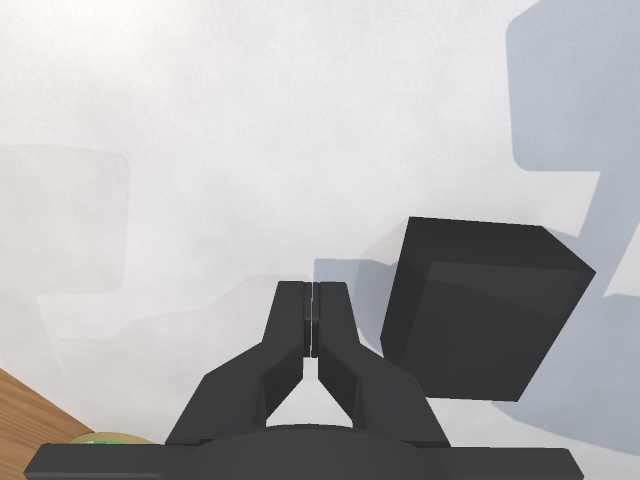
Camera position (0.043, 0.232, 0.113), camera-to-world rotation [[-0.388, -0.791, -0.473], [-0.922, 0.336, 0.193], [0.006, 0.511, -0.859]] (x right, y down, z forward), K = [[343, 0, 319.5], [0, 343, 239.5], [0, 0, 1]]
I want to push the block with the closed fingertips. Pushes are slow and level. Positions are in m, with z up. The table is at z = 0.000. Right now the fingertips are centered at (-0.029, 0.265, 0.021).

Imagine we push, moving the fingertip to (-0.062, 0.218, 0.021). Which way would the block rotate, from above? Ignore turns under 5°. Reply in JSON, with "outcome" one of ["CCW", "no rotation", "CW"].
{"outcome": "no rotation"}
